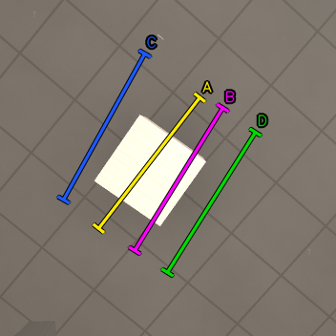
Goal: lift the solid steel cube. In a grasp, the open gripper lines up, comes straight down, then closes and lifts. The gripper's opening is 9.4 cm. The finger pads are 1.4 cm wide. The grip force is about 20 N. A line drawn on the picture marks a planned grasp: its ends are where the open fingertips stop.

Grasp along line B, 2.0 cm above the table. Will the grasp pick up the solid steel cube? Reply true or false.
true
